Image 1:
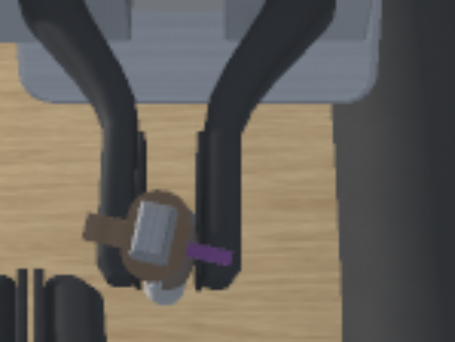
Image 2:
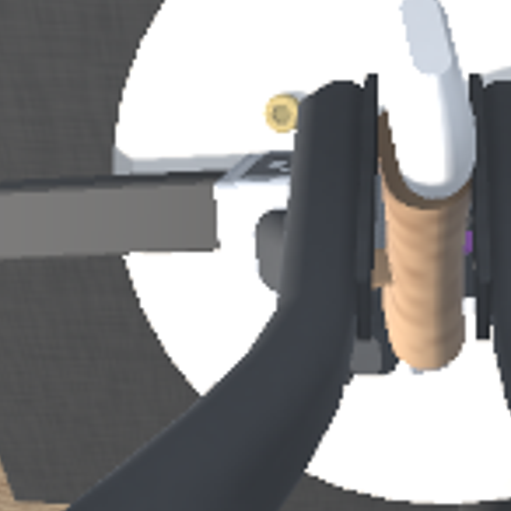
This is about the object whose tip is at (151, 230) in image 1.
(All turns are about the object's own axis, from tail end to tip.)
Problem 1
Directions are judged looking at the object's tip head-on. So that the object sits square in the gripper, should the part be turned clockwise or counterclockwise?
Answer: Counterclockwise
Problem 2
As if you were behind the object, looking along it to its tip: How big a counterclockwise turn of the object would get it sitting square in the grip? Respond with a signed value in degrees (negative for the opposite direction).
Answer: -11.3
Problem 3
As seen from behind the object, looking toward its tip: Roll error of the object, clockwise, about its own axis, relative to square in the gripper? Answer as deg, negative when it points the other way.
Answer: -11.3
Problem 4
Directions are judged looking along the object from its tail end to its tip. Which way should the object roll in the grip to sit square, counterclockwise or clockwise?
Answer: Clockwise
